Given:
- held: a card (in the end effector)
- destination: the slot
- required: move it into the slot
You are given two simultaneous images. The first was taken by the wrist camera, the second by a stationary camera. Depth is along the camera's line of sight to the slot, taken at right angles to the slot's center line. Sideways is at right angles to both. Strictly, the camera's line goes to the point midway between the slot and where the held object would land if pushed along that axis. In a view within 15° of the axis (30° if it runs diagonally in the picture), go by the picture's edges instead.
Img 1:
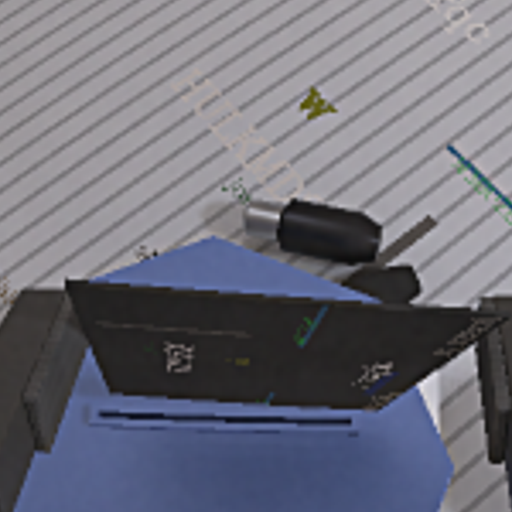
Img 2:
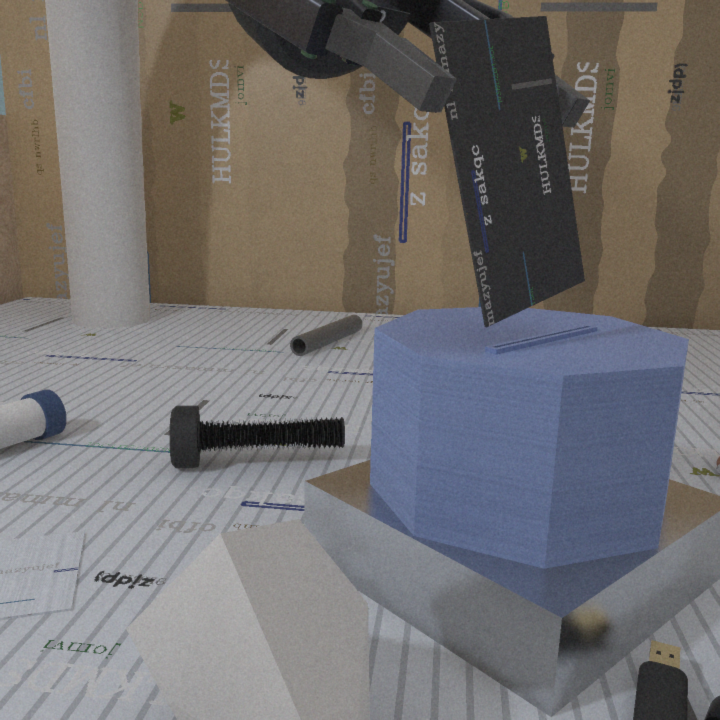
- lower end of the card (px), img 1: [245, 401]
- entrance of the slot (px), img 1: [222, 419]
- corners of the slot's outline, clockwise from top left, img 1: [101, 411], [347, 418], [347, 424], [100, 417]
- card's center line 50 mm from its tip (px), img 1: [266, 355]
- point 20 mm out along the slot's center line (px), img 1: [209, 389]
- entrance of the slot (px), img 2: [545, 335]
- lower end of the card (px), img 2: [538, 302]
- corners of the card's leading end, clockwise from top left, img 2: [487, 326], [580, 282], [582, 282], [489, 326]
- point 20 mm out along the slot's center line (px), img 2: [550, 275]
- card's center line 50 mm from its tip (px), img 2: [512, 144]
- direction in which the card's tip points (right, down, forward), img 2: [0.22, 0.95, 0.24]
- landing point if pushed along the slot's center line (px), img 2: [535, 338]
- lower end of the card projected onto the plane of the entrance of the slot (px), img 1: [251, 418]
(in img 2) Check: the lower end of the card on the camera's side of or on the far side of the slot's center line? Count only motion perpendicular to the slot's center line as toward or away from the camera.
camera's side
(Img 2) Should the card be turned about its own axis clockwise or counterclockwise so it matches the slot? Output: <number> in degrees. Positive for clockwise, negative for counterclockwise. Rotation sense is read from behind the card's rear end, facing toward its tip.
0
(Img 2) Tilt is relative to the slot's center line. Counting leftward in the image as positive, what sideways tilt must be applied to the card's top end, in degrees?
-13°
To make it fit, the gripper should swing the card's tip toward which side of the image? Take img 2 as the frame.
Left
